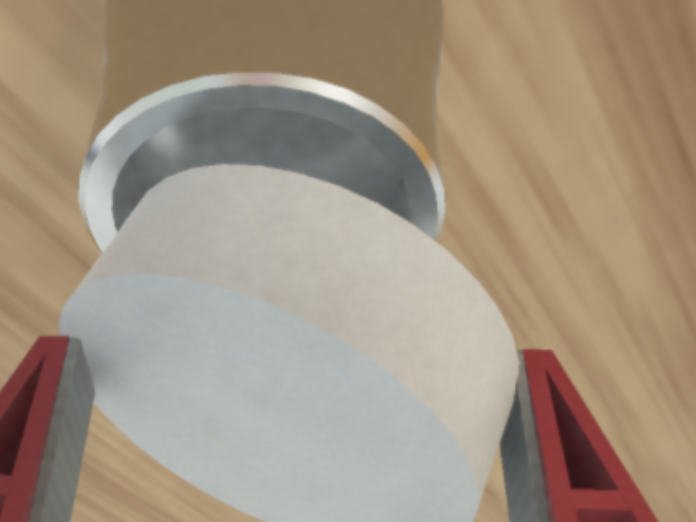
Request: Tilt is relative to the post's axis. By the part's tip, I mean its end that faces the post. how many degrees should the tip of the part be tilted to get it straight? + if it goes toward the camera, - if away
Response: -2.6°

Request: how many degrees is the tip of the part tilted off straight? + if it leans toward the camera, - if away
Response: +2.6°

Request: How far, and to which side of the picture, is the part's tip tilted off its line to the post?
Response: 22.2° to the right

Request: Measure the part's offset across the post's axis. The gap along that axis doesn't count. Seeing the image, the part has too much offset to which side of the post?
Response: The right

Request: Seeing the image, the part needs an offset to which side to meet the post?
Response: The left

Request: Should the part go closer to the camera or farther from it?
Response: Closer

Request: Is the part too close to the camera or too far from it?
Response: Too far

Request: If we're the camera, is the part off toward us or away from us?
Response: away from us
